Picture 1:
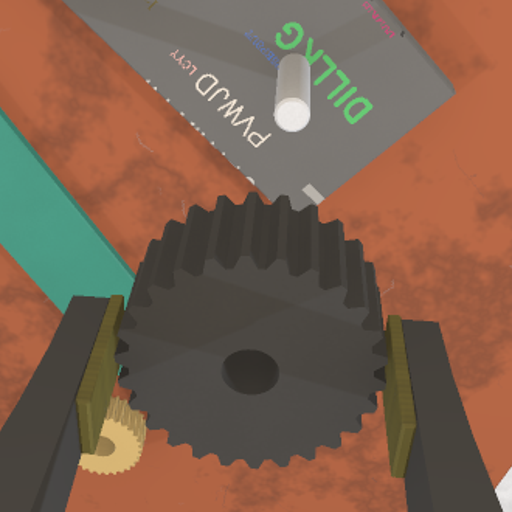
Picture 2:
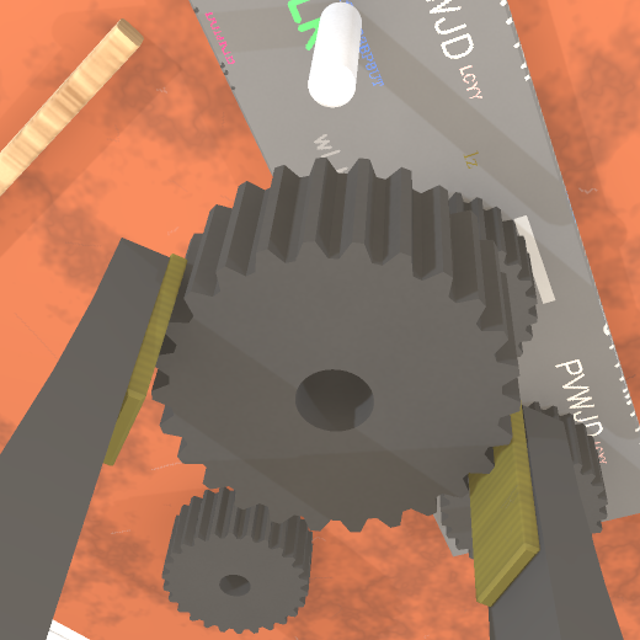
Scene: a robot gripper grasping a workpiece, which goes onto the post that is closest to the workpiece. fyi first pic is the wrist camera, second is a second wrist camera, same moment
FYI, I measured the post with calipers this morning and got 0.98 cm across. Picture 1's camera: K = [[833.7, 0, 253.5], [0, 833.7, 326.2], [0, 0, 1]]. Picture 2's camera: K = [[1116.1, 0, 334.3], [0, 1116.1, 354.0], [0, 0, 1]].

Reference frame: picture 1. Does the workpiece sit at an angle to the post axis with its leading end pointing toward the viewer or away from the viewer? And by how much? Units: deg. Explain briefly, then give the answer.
If it were straight, the workpiece would be seen about 35° from end-on
It's seen about 35° from end-on
Its rear end leans 35 - 35 = 0°
So: 0°
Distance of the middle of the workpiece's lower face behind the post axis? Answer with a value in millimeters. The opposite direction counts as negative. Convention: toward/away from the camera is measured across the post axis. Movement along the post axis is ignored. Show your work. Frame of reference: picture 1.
Picture 1: leading end at (256, 301), post at (292, 116)
Picture 2: leading end at (342, 306), post at (331, 86)
Let g be the gap along the axis, d the offset away from picture 1's camera, and s the offset to the right in picture 1
s ≈ -5.0 mm
In picture 1 it looks 35.2 mm out along the axis: 0.38 g + 0.93 d + 0.03 s = 35.2
In picture 2 it looks 30.3 mm out along the axis: 0.39 g - 0.88 d - 0.27 s = 30.3
Solving: g = 83.2 mm, d = 4.0 mm
So: +4.0
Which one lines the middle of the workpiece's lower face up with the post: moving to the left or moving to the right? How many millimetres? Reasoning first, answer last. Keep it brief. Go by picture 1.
Leading end at (256, 301), post at (292, 116)
Gap along the axis ≈ 83.5 mm
Pushed straight on, it lands at (272, 129)
Its miss has a component of 18.4 px to the left
Scale that way ≈ 3.65 px/mm
Offset = 18.4 / 3.65 = 5.0 mm
So: right, 5.0 mm
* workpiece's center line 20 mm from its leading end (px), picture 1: (250, 366)
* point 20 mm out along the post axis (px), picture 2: (325, 128)
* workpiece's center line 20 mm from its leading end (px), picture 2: (335, 392)
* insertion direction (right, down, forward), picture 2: [0.05, -0.59, 0.80]
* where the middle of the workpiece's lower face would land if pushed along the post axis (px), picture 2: (362, 79)
